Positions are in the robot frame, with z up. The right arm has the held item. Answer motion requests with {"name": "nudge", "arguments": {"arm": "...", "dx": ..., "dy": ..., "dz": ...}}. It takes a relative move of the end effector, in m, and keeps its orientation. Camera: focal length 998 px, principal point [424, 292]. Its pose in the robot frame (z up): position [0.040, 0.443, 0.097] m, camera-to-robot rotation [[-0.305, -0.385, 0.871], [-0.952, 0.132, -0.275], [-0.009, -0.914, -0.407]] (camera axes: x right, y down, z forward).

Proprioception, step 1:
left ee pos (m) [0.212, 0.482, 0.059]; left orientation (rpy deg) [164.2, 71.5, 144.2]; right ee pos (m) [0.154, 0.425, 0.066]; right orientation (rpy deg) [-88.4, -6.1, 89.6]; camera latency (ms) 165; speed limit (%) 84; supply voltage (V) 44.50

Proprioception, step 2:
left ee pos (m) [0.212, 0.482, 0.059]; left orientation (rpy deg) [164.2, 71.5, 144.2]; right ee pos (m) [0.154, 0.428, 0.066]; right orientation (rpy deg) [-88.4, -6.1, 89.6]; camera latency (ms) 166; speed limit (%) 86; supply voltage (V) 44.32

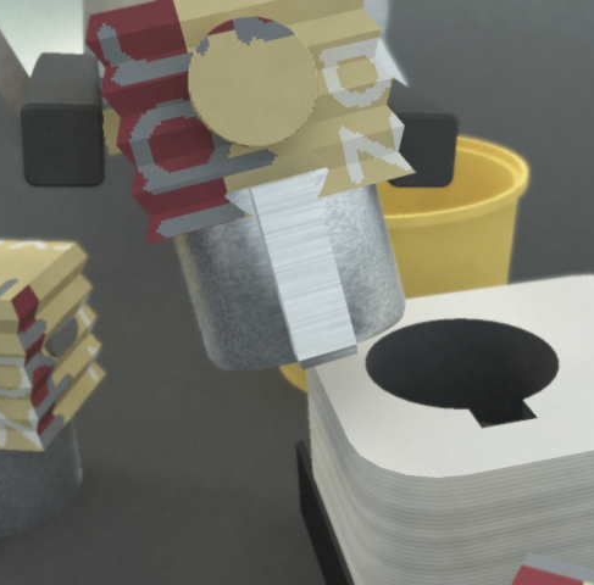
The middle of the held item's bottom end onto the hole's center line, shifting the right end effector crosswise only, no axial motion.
{"name": "nudge", "arguments": {"arm": "right", "dx": 0.000, "dy": -0.020, "dz": 0.000}}
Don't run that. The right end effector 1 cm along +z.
{"name": "nudge", "arguments": {"arm": "right", "dx": 0.000, "dy": 0.000, "dz": 0.010}}
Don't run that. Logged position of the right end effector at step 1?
[0.154, 0.425, 0.066]
